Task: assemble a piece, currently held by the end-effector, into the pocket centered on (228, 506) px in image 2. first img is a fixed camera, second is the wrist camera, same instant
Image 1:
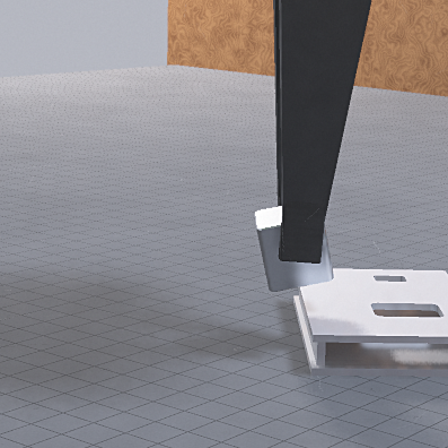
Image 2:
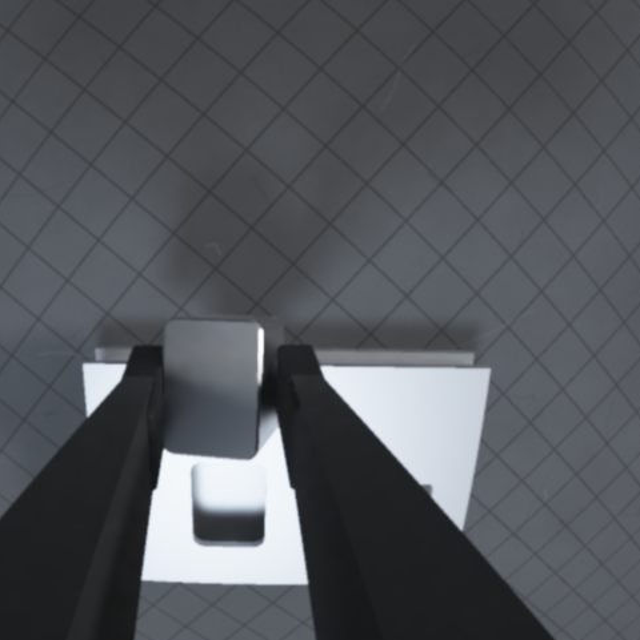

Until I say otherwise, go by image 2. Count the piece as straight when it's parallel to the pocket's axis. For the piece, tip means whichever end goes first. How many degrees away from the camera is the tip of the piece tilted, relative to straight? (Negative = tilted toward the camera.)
12.2°
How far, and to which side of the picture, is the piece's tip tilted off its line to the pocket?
11.8° to the right
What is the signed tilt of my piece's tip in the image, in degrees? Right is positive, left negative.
11.8°
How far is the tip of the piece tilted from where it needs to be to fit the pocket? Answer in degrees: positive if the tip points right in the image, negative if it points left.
+11.8°
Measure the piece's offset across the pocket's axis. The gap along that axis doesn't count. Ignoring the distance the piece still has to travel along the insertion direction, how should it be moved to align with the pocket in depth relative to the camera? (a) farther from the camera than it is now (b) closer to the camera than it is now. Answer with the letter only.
a
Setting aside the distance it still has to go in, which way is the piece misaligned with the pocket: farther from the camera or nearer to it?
Nearer
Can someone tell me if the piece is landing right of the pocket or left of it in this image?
It's landing right of it.
